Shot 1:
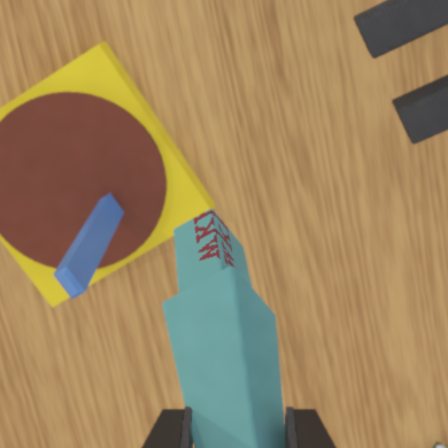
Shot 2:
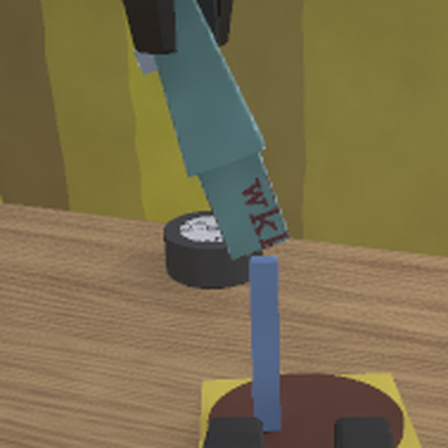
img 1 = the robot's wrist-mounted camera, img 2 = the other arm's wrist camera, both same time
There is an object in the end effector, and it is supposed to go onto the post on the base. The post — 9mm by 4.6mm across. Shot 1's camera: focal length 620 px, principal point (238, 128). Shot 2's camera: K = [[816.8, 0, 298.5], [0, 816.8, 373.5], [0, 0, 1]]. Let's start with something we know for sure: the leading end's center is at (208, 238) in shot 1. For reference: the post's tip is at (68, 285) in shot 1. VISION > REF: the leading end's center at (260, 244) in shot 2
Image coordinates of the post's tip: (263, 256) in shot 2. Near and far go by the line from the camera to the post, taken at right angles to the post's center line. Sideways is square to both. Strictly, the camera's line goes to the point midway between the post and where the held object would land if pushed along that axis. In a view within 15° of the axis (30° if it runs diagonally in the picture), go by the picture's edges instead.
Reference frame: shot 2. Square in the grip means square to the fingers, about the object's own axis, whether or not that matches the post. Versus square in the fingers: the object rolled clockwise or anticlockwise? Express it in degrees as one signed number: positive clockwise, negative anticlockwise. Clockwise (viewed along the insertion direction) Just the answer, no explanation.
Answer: -30
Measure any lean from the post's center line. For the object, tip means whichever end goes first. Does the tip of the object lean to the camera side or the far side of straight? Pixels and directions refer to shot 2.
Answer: It leans to the camera side, by 2°.
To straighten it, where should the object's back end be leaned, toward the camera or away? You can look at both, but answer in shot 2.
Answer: It should be leaned toward the camera.
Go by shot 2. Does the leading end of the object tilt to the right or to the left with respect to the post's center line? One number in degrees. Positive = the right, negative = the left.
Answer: 19
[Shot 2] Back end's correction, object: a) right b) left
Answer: a
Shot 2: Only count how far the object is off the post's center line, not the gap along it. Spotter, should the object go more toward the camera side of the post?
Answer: No
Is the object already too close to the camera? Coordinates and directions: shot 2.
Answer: Yes
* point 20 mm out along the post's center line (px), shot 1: (46, 324)
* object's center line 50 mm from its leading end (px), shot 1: (238, 432)
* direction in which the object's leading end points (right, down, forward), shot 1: [-0.14, -0.51, 0.85]
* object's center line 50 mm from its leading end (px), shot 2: (182, 41)
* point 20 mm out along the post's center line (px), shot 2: (262, 192)
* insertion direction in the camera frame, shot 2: [0.00, 0.89, 0.45]
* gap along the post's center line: 18.5 mm
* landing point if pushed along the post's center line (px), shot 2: (261, 312)
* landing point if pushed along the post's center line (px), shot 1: (212, 210)
